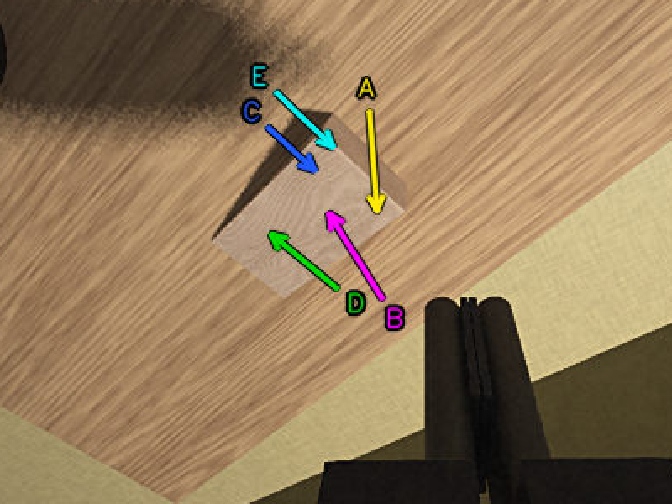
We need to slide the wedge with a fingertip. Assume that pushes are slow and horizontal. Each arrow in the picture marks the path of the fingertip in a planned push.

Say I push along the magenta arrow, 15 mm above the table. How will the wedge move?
It slides along with almost no turn.
